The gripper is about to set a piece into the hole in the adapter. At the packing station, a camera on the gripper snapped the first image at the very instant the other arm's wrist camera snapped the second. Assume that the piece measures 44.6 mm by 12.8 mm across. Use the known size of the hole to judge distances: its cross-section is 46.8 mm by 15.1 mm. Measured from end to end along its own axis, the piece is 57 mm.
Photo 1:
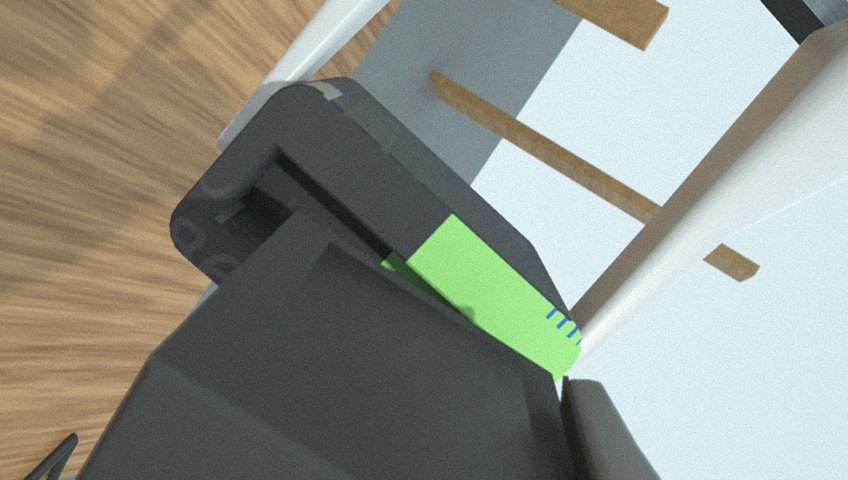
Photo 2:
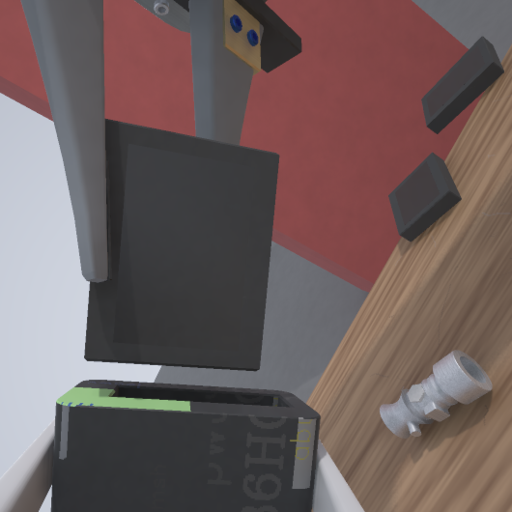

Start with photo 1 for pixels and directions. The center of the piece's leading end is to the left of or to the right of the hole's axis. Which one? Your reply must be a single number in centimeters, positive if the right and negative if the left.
0.83
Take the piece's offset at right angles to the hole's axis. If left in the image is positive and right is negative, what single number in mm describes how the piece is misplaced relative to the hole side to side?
-8.3 mm
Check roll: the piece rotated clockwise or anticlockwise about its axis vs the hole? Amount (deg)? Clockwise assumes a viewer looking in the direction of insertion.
Anticlockwise, 10 deg
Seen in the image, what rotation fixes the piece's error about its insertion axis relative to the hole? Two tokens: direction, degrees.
clockwise 10
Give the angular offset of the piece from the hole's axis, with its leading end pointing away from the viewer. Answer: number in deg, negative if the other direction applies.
-1
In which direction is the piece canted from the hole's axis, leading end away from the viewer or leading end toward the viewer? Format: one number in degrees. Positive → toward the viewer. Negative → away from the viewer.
1
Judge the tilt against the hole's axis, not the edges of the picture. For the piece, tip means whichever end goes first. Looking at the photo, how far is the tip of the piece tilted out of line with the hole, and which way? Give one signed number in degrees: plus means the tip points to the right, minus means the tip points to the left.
2°
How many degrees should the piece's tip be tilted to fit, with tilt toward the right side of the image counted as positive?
-2°
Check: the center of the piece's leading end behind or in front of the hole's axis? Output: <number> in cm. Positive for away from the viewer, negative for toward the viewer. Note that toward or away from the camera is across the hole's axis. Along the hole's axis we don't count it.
0.25
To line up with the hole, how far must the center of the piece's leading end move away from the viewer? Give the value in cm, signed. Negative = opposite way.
-0.25
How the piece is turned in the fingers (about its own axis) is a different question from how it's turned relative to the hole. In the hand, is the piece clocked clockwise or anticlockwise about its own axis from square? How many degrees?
Clockwise, 32 deg
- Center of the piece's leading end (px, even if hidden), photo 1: (403, 326)
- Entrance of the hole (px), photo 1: (357, 283)
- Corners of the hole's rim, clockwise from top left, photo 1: (275, 147), (497, 345), (433, 409), (212, 218)
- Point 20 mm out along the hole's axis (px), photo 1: (343, 323)
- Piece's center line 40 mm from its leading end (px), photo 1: (375, 460)
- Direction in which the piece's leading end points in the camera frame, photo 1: [0.05, -0.23, 0.97]
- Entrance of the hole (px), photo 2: (201, 395)
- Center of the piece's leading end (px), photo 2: (172, 363)
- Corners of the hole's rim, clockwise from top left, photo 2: (118, 385), (278, 394), (292, 406), (110, 396)
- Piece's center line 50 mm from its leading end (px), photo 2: (188, 173)
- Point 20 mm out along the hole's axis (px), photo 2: (206, 322)
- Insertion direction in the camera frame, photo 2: [-0.07, 0.99, 0.08]
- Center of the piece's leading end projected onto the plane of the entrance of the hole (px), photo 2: (170, 395)
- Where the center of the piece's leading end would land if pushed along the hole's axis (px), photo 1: (405, 308)
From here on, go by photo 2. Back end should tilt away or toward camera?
toward
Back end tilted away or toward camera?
away
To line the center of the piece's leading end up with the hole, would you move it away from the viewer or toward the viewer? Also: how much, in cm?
Away, 0.22 cm
